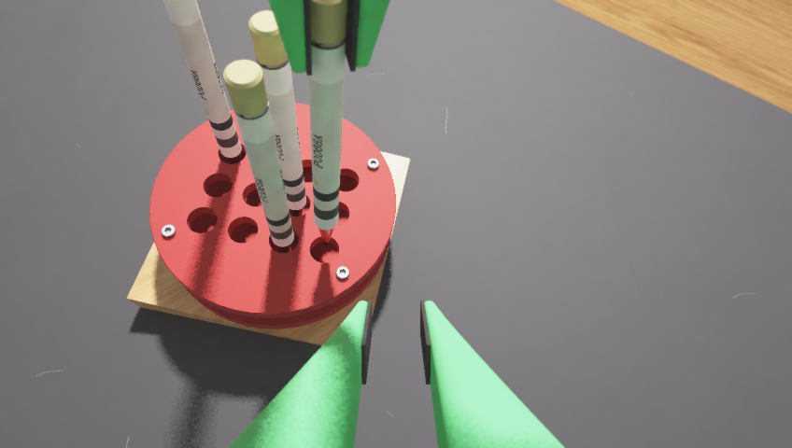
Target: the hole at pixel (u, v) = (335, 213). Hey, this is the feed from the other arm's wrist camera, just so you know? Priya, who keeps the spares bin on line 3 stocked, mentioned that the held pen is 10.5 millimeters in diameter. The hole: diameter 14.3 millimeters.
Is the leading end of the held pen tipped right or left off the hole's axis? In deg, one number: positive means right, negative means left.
-1

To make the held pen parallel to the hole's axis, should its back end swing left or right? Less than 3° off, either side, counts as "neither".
neither

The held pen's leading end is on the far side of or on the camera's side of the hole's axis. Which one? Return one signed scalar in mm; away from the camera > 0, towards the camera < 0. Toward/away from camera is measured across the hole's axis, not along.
-18.6

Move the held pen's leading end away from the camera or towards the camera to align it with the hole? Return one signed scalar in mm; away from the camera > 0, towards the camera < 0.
18.6

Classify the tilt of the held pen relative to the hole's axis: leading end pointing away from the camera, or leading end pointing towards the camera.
Towards

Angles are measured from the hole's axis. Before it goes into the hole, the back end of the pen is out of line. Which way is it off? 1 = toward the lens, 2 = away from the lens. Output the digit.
2

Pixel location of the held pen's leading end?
(326, 245)

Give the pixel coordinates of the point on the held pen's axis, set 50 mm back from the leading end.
(326, 187)

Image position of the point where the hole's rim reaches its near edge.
(335, 226)

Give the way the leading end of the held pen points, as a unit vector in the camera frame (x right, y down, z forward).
[-0.12, 0.50, 0.86]

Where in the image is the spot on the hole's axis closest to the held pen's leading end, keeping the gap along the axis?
(335, 211)

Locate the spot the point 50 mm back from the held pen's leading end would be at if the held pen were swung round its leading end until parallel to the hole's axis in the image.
(323, 195)

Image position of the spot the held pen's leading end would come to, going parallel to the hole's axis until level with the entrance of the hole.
(326, 247)
